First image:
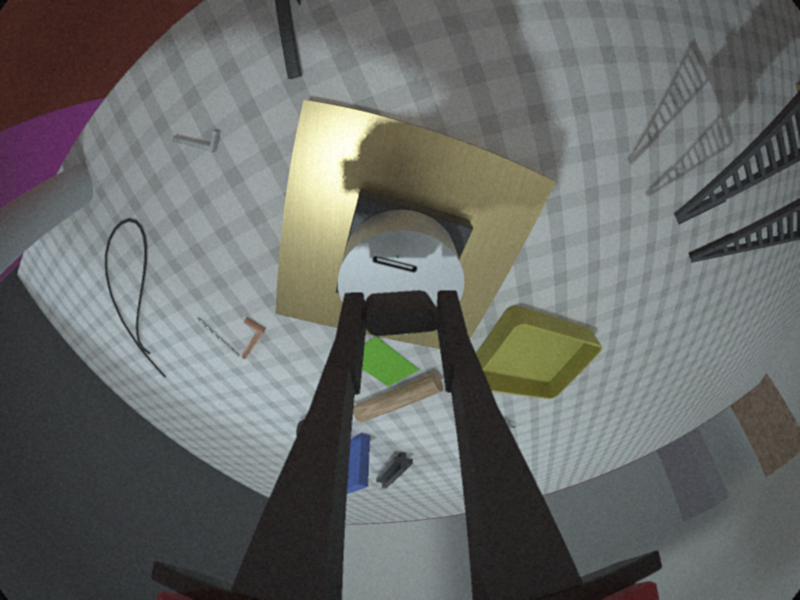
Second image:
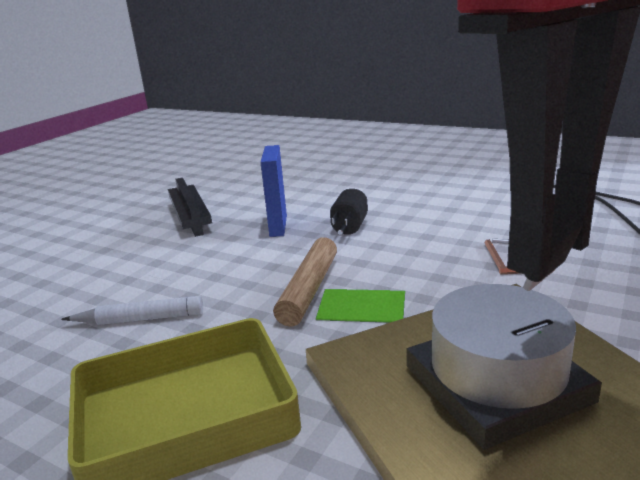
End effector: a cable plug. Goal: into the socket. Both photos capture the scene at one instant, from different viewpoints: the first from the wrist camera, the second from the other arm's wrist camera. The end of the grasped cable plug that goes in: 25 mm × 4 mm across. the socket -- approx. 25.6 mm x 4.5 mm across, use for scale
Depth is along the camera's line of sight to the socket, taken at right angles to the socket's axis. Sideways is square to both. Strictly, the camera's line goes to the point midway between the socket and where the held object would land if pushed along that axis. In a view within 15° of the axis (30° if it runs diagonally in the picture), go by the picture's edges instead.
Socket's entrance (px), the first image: [395, 264]
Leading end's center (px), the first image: [395, 295]
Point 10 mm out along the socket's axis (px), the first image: [395, 274]
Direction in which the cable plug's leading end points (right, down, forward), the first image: [-0.11, -0.32, 0.94]
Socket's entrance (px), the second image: [532, 327]
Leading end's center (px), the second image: [539, 278]
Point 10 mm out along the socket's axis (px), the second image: [534, 311]
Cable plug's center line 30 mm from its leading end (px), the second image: [559, 234]
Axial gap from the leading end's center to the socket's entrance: 30 mm
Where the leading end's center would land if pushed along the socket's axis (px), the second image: [534, 328]
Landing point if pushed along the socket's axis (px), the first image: [395, 262]

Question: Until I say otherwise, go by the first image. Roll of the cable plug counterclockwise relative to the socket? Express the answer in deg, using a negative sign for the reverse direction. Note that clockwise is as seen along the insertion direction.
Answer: 18

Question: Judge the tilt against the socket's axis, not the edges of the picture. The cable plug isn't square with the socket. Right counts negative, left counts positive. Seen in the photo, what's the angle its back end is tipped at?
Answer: -5°

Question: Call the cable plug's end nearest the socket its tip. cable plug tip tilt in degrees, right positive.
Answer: -5

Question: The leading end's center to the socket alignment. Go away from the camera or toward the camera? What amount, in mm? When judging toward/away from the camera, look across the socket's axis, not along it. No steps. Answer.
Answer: Away, 1 mm

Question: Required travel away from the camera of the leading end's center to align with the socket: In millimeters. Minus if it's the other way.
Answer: 1

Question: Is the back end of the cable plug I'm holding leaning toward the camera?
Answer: Yes.

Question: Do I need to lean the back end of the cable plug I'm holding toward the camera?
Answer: No.

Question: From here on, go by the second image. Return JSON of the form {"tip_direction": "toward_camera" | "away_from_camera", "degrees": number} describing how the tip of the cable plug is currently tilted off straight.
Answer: {"tip_direction": "away_from_camera", "degrees": 14}

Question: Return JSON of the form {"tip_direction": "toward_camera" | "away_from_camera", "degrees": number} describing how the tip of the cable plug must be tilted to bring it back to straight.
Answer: {"tip_direction": "toward_camera", "degrees": 14}

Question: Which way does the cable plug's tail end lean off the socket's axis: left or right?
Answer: Right

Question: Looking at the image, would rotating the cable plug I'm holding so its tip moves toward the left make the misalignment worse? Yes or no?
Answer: Yes

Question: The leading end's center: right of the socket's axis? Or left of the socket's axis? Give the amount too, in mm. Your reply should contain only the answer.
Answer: Right, 1 mm
